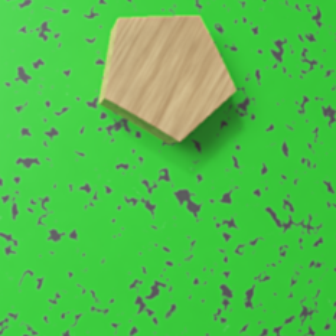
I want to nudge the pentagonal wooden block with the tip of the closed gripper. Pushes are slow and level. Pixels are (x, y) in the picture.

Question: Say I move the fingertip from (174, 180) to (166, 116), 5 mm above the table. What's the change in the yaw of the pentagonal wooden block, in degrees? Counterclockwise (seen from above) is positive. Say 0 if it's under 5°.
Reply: 0
